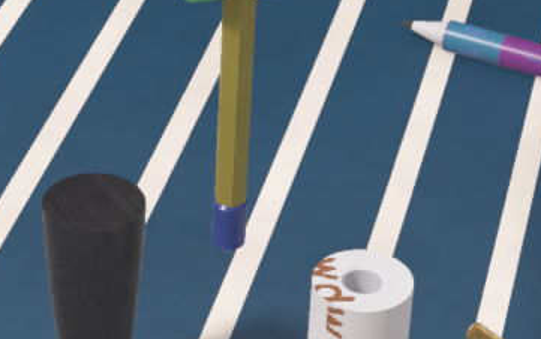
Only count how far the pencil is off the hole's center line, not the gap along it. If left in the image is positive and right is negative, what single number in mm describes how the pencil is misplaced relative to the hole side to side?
+30.5 mm
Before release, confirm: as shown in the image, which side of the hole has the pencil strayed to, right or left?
Left
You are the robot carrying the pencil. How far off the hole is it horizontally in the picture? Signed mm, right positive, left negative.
-30.5 mm
